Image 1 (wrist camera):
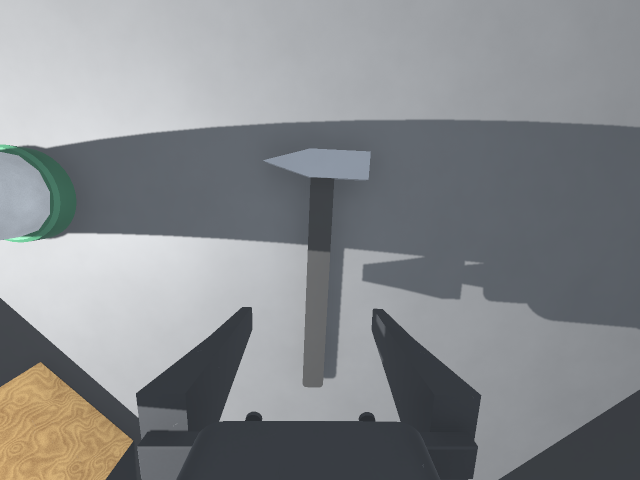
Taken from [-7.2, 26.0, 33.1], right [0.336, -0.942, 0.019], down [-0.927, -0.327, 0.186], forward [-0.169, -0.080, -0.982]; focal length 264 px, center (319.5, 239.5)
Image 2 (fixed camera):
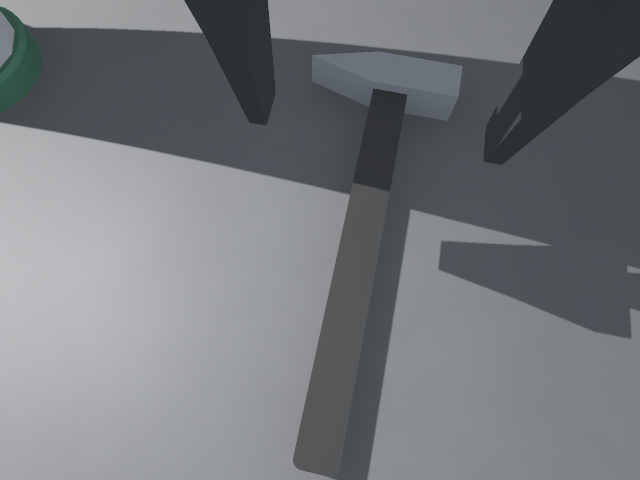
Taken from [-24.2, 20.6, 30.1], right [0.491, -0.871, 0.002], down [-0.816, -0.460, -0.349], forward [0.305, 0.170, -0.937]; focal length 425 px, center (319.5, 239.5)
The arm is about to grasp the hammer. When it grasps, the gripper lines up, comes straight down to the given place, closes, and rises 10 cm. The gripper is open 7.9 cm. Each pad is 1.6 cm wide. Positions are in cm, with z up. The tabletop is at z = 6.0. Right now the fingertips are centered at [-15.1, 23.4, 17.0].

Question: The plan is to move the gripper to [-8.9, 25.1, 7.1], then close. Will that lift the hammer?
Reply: Yes
